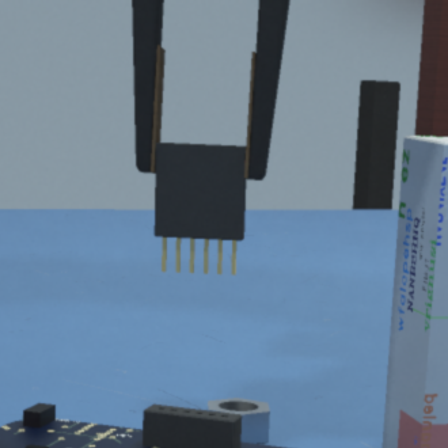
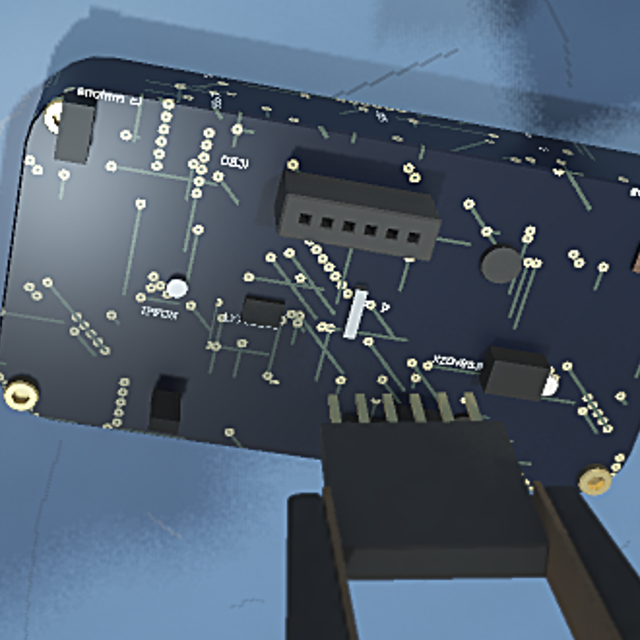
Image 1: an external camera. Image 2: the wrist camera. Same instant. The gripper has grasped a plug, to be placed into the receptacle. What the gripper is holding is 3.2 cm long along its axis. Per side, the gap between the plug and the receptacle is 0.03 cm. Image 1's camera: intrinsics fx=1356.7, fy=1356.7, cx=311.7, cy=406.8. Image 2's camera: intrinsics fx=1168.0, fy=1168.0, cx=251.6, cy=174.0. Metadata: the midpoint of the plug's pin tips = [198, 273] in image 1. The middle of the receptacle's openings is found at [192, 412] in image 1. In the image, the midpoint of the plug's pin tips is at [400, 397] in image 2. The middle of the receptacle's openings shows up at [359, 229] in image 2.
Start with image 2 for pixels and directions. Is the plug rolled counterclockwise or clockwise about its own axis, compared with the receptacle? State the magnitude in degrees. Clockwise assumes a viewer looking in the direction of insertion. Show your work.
Across its tip, its midline runs from [328, 398] to [472, 396]
Matched to the receptacle, that would run from [330, 385] to [469, 408]
So it's rolled about 12° counterclockwise
Answer: 12° counterclockwise
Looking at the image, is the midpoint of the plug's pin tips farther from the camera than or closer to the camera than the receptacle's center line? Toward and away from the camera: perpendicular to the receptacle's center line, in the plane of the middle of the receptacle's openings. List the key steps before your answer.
Image 2: tip at [400, 397], receptacle at [359, 229]
Image 1: tip at [198, 273], receptacle at [192, 412]
Let g be the gap along the axis, d the offset away from image 2's camera, and s the offset to the right in image 2
s ≈ -0.5 mm
In image 2 it looks 22.2 mm out along the axis: 0.46 g + 0.89 d = 22.2
In image 1 it looks 34.7 mm out along the axis: 0.97 g - 0.25 d + 0.03 s = 34.7
Solving: g = 37.3 mm, d = 5.7 mm
Answer: farther
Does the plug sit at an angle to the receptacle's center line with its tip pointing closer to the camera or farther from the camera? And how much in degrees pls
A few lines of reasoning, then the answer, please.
If it were straight, the plug would be seen about 36° from end-on
It's seen about 33° from end-on
Its back end leans 36 - 33 = 3° closer to the camera, so its tip points farther from the camera
Answer: 3° farther
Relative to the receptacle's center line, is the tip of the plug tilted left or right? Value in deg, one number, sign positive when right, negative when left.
0
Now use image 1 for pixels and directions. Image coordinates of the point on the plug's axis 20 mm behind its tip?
[200, 192]
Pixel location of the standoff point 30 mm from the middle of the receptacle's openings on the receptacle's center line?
[196, 298]
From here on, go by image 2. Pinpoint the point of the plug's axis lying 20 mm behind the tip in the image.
[424, 493]
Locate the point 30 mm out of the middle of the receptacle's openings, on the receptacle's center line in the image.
[386, 329]
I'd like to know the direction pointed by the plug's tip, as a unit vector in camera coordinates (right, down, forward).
[-0.02, -0.37, 0.93]
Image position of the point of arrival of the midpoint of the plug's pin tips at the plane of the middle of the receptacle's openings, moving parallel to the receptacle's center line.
[364, 261]
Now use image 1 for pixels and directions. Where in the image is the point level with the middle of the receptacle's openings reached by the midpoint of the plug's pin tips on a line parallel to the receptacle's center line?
[193, 417]
